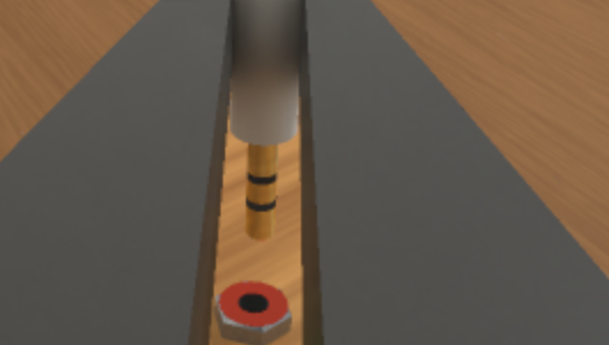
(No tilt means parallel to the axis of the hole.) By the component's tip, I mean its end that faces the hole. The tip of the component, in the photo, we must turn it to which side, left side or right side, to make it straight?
left
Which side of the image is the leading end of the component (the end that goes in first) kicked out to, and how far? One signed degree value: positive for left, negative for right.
-2.8°
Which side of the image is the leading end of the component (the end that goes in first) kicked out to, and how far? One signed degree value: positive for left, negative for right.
-2.8°
